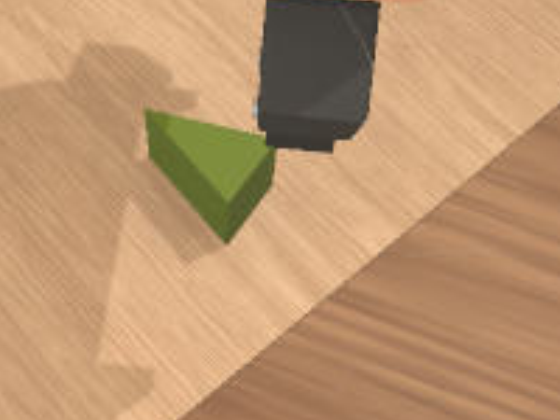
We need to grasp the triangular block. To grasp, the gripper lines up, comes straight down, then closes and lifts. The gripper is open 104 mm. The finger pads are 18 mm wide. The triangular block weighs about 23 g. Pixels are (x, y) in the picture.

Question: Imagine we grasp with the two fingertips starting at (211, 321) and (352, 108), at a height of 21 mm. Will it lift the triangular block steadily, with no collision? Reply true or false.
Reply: false
